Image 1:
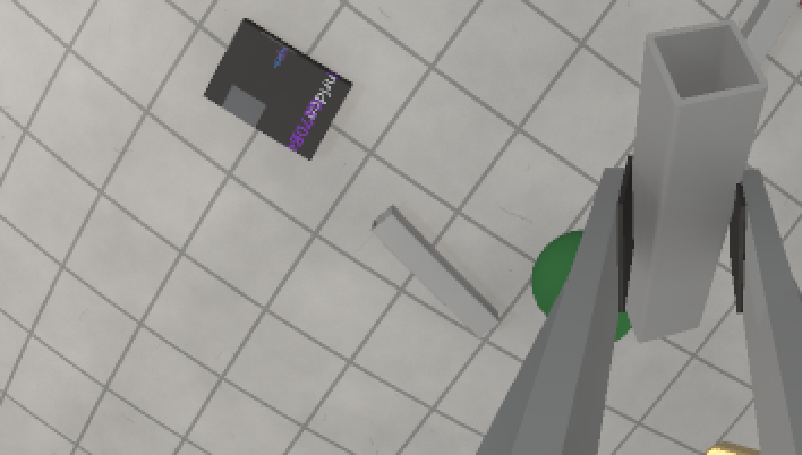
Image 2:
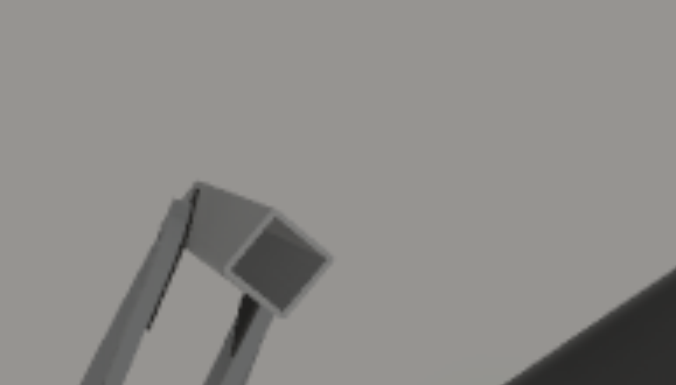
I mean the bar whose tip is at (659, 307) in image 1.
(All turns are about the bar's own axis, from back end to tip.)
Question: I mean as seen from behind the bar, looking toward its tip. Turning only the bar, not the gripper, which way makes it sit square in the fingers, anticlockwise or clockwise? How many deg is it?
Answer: clockwise, 20°
